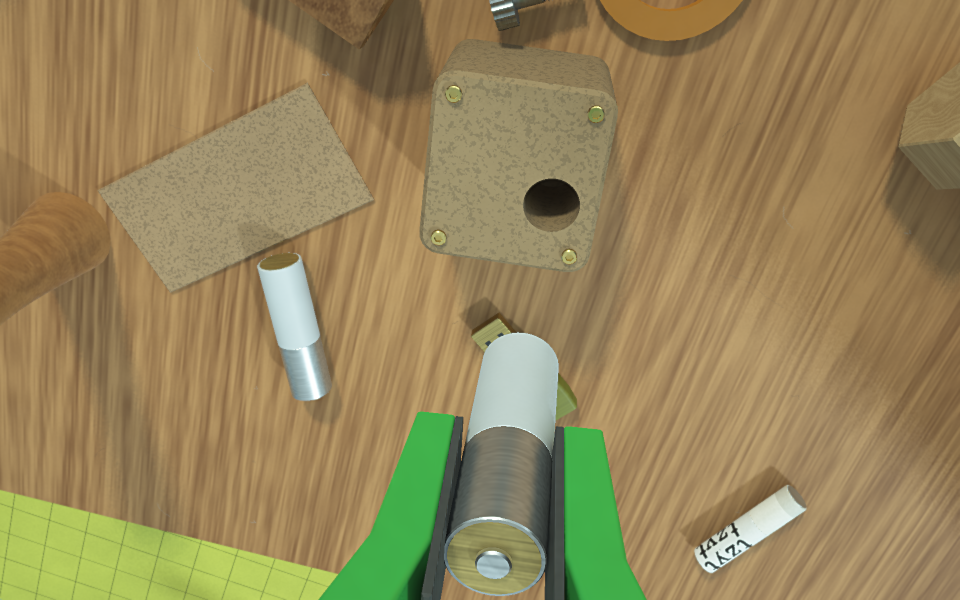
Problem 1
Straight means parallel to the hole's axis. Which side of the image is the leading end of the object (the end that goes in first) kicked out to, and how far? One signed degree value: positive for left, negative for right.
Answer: -2°
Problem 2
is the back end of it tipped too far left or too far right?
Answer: left
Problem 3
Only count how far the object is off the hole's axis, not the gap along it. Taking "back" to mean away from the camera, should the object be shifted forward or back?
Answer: forward
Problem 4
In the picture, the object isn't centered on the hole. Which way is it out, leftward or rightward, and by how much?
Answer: Leftward, 4.7 mm
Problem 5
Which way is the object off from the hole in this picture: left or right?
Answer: left
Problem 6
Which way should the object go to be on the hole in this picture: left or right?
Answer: right
